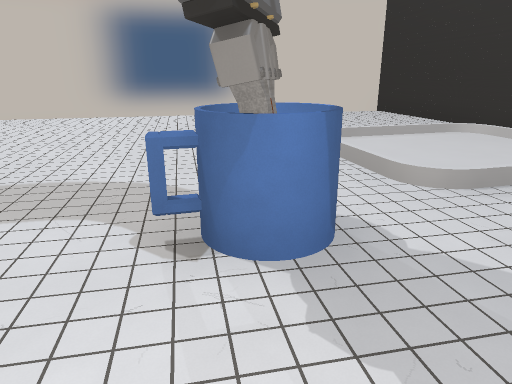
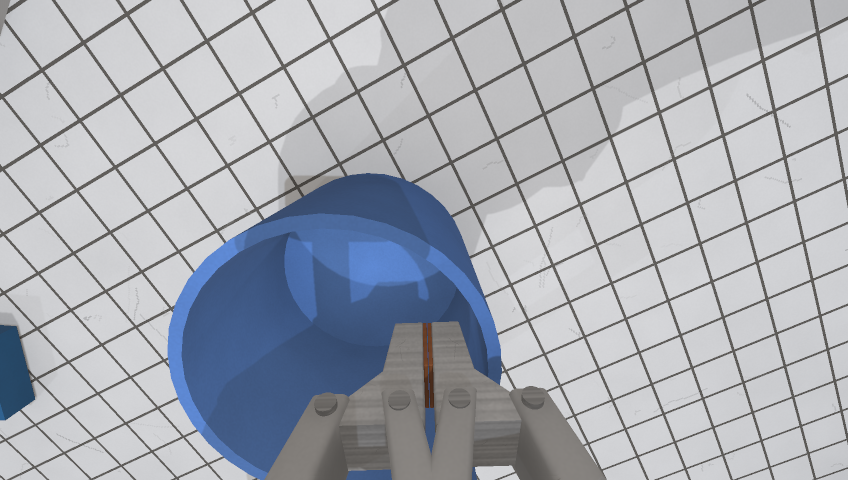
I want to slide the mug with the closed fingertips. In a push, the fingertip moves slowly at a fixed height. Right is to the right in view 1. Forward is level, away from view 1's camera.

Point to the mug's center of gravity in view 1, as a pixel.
[258, 182]

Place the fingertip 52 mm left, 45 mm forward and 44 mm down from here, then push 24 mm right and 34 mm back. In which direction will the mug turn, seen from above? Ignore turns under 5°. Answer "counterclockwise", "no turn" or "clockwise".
counterclockwise
